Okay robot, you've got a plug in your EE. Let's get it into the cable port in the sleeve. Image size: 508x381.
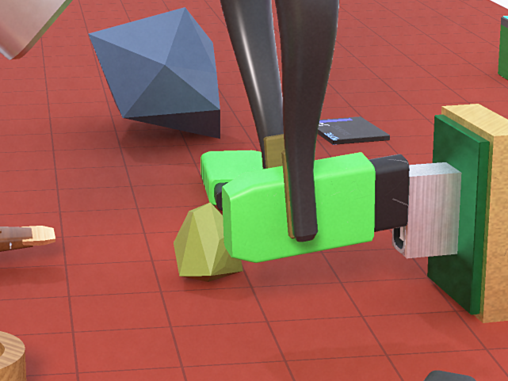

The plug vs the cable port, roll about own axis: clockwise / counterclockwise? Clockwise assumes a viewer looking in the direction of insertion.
Clockwise
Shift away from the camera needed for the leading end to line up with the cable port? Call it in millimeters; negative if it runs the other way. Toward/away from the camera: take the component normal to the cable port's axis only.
12.8
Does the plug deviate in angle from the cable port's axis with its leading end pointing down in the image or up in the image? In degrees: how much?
Up, 5.4 degrees
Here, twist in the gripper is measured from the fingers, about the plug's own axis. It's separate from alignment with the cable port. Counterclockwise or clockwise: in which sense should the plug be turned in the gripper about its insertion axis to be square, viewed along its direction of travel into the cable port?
Counterclockwise
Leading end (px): [403, 190]
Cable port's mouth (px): [399, 212]
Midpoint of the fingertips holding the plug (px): [292, 227]
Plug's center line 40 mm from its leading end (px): [257, 216]
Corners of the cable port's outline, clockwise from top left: [395, 172], [406, 180], [403, 251], [393, 242]
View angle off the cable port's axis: 69.0 degrees
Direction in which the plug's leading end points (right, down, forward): [0.96, -0.17, 0.22]
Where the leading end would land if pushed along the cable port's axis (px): [415, 189]
